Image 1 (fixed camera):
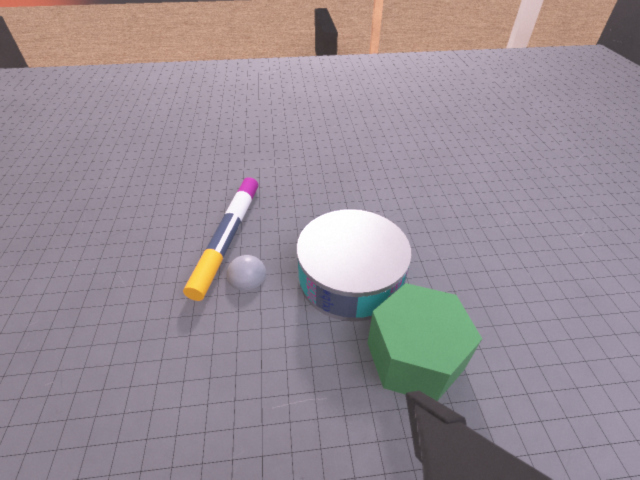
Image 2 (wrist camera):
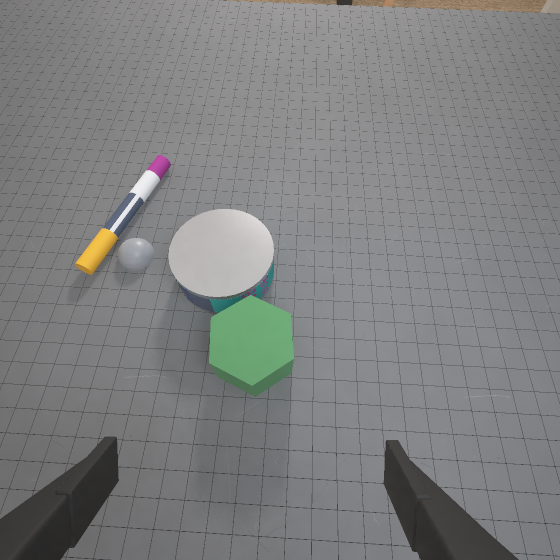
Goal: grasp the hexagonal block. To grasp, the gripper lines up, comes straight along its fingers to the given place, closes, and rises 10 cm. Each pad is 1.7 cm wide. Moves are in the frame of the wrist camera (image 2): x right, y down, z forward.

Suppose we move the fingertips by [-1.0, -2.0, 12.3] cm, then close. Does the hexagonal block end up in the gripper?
Yes

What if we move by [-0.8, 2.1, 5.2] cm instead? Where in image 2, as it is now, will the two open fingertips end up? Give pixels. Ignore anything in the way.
[146, 450] and [341, 452]

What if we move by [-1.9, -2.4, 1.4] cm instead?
[89, 387] and [332, 390]

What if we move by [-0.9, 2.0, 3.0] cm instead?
[127, 468] and [347, 471]

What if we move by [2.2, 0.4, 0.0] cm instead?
[172, 469] and [438, 473]
